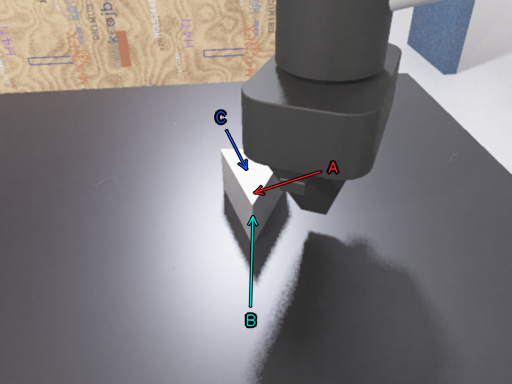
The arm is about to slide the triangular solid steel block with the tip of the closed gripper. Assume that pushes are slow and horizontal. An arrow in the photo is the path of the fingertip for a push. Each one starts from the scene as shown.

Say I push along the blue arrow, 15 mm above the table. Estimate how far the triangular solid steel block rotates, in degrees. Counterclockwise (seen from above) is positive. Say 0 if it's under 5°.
0

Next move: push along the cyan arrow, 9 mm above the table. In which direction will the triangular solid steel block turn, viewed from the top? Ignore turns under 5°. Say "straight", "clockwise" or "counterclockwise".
straight
